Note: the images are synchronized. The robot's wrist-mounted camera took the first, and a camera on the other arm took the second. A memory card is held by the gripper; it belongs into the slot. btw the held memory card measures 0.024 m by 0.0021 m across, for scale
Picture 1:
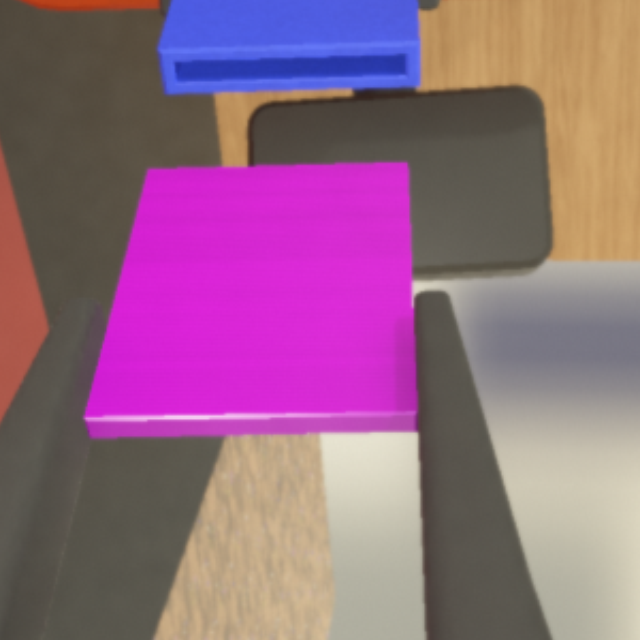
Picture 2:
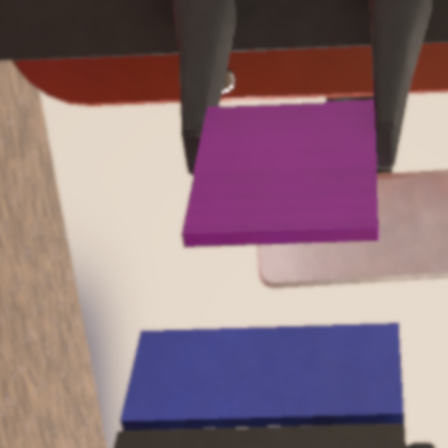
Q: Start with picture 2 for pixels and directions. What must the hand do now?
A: It's lined up and straight, so push it straight in.
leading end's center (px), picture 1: [278, 174]
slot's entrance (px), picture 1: [289, 69]
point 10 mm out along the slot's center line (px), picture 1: [284, 120]
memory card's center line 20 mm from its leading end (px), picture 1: [262, 316]
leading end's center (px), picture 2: [280, 238]
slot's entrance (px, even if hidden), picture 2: [271, 343]
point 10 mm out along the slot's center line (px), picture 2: [276, 285]
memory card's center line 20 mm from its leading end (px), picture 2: [287, 152]
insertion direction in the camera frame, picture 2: [-0.01, 0.69, -0.73]
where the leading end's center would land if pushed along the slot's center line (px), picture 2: [271, 342]
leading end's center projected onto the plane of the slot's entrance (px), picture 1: [289, 70]
